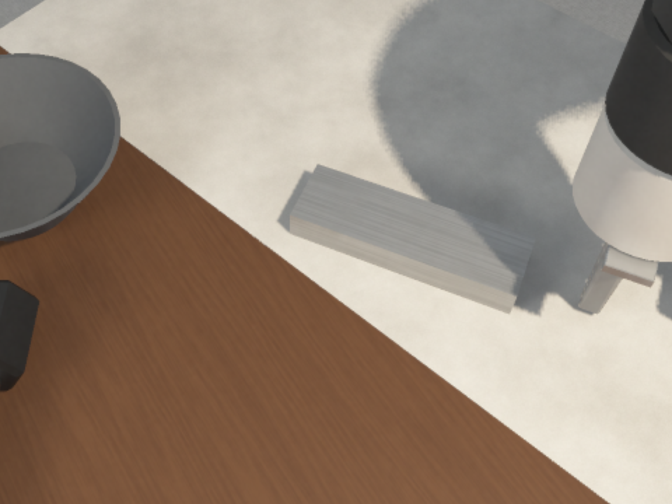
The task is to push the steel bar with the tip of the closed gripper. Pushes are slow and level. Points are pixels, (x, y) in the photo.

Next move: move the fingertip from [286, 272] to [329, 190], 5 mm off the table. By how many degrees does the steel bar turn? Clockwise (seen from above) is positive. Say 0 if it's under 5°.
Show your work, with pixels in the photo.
In the photo, it goes mostly up.
The center of mass is at [409, 235]. Projected to the push's height, it's at [408, 240].
The push's line passes left of the center of mass.
Pushing up, left of the center of mass, turns it clockwise.
Answer: 27
